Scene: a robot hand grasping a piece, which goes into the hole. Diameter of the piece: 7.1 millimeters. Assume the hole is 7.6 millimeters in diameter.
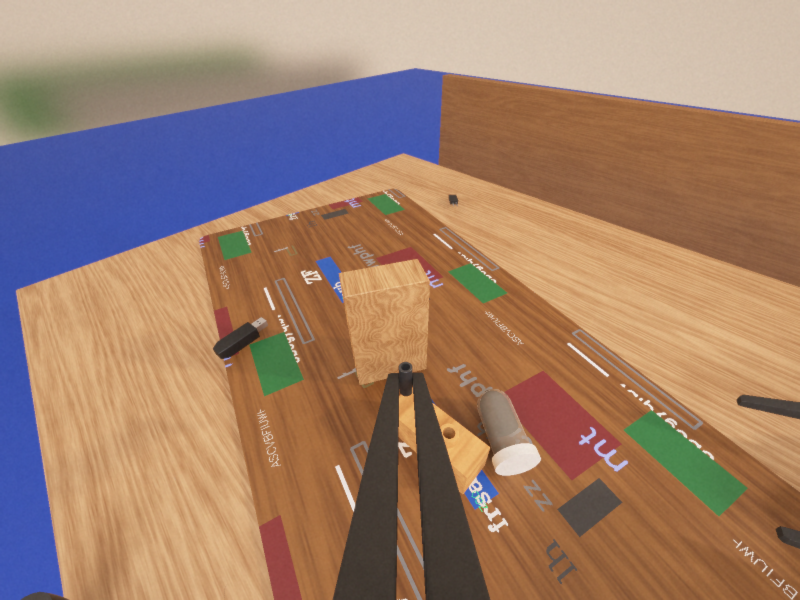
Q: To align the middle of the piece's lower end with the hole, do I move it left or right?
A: right
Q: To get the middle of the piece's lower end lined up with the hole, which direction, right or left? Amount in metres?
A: right, 0.026 m
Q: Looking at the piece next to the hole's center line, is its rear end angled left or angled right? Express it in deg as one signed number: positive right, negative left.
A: 0
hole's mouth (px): [448, 432]
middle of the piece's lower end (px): [406, 390]
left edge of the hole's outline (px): [442, 432]
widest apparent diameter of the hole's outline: 13 px
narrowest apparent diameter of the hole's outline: 11 px
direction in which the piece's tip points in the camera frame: [0.03, 0.75, 0.66]
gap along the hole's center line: 0.038 m
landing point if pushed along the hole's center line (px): [406, 426]
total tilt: 0°
